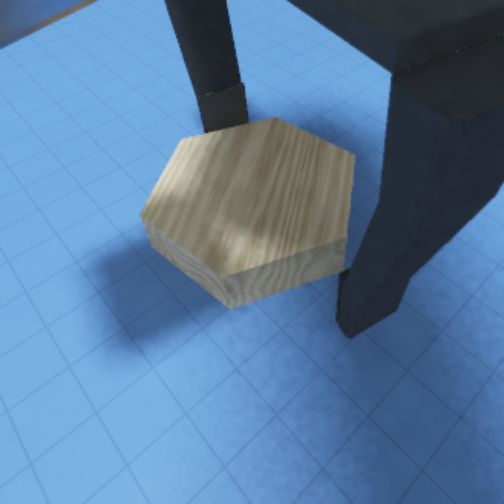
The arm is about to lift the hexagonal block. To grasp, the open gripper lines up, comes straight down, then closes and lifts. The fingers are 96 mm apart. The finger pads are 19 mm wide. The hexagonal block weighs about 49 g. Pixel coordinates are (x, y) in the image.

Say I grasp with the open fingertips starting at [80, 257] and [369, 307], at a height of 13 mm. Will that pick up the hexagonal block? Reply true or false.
false
